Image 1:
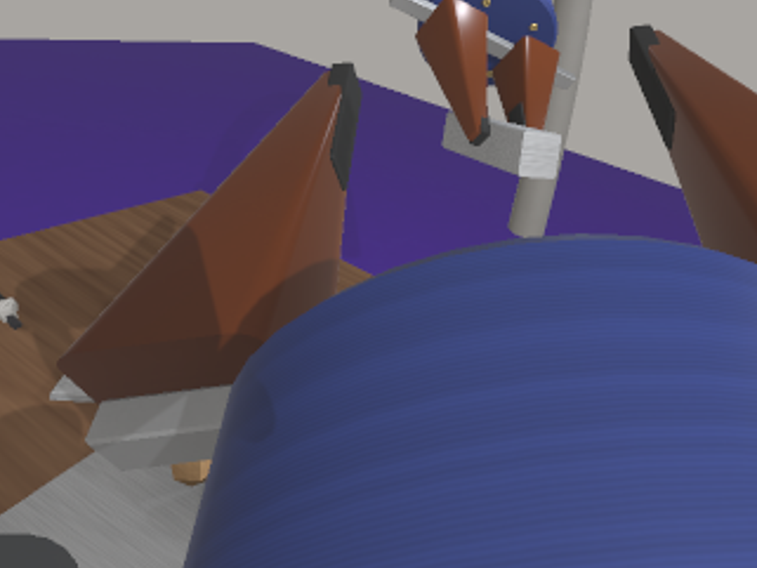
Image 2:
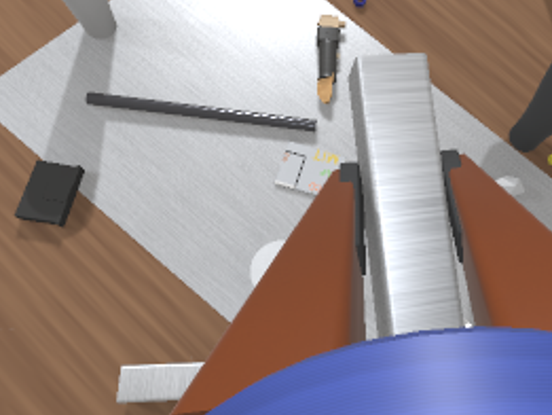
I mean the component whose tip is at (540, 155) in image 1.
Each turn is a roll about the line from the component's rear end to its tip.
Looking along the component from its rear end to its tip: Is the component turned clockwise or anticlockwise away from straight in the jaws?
clockwise
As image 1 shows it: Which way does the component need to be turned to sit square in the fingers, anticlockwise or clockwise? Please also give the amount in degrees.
13.7 deg clockwise
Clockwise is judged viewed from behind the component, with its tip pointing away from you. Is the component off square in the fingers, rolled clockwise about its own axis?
yes
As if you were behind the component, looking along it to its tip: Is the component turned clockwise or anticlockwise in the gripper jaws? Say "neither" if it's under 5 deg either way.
clockwise
